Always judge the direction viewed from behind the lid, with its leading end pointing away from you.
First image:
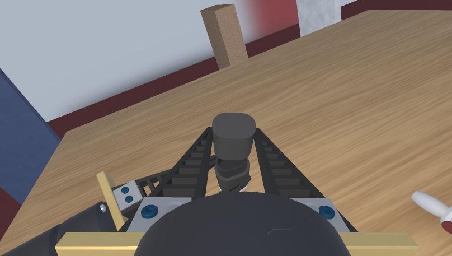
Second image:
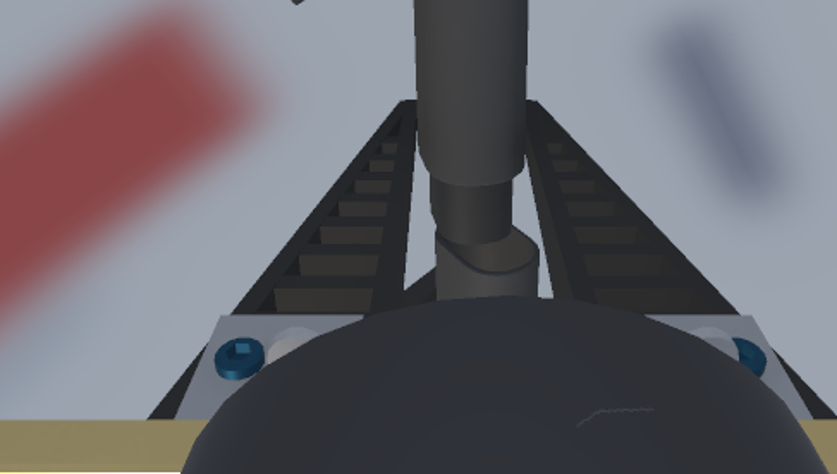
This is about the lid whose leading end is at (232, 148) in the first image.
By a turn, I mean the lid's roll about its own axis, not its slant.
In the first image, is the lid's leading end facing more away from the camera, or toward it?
away
